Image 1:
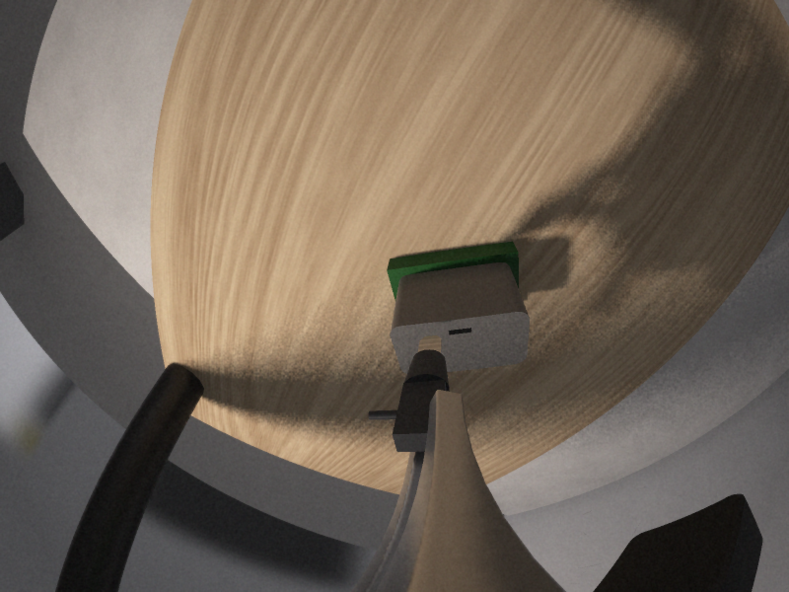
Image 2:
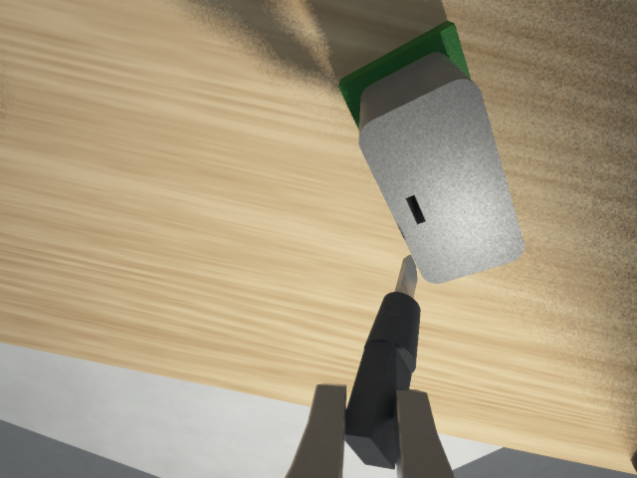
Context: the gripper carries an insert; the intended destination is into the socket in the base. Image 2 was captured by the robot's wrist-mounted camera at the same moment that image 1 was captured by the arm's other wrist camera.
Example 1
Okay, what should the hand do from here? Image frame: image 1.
Tilt the insert's back end 15 degrees away from the camera, pivoting on its tip. Shift the insert 12 mm right and 5 mm away from the camera. Then slide it straight in.
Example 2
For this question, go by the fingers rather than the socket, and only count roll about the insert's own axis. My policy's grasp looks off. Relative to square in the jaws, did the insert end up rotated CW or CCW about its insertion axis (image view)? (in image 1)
CCW
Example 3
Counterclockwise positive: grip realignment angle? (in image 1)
-26°
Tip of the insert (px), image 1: [431, 336]
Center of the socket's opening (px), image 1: [460, 331]
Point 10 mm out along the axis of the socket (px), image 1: [461, 348]
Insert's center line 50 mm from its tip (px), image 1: [421, 428]
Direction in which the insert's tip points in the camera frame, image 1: [0.15, -0.35, 0.93]
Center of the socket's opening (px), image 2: [415, 210]
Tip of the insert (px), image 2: [412, 260]
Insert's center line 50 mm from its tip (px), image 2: [373, 427]
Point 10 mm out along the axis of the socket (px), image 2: [419, 228]
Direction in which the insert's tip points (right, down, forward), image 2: [0.33, -0.64, 0.70]
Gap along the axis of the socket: 7 mm
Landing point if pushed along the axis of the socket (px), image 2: [410, 245]
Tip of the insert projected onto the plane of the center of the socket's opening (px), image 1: [431, 324]
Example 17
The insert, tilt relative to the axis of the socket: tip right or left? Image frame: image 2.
Right
